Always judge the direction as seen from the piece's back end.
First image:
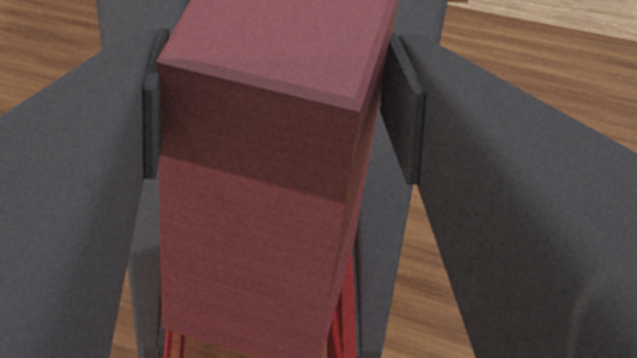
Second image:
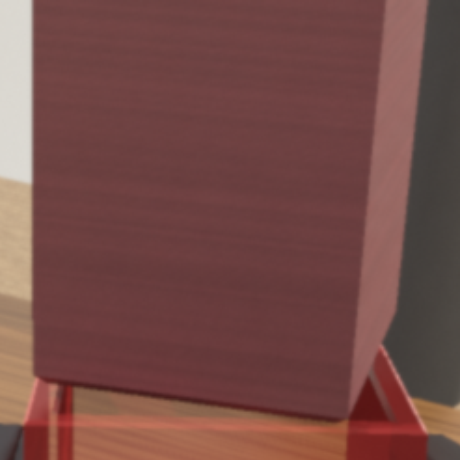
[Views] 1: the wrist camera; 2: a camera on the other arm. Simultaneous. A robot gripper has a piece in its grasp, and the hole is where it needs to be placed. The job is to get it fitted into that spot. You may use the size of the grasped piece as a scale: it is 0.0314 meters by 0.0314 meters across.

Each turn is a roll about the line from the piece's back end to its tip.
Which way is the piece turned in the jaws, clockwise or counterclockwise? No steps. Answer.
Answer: Clockwise
